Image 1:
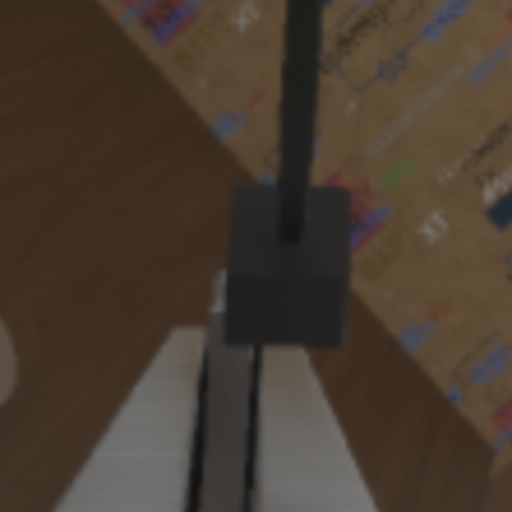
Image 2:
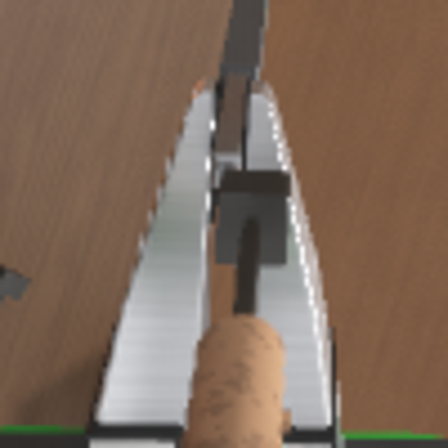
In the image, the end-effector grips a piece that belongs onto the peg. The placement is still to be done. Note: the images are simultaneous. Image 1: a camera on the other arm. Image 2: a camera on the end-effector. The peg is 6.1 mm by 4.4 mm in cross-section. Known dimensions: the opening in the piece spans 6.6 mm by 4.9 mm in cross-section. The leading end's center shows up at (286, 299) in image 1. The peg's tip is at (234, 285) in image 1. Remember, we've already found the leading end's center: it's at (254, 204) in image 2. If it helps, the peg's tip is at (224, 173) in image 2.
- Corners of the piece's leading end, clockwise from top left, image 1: (231, 252), (343, 255), (345, 350), (221, 349)
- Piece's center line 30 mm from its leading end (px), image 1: (303, 33)
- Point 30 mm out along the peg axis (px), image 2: (211, 259)
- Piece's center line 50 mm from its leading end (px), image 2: (237, 388)
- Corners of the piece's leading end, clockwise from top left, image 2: (221, 167), (291, 170), (286, 240), (218, 237)
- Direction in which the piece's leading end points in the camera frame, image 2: [-0.10, -0.36, 0.93]
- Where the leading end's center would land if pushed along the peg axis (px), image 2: (255, 199)
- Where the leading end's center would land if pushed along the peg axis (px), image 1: (284, 316)
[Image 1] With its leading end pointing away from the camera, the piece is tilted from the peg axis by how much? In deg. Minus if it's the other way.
3
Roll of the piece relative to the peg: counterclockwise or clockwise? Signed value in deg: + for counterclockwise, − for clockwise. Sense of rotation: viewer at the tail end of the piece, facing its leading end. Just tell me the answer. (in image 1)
0
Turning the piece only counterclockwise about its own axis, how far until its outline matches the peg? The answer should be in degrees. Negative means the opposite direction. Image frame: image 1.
0
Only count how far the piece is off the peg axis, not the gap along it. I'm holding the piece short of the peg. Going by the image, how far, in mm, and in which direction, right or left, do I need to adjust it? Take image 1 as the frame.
5 mm, left
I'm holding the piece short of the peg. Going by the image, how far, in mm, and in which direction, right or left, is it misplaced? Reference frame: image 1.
5 mm, right
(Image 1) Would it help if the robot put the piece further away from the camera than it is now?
Yes
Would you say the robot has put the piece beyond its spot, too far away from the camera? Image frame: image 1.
No
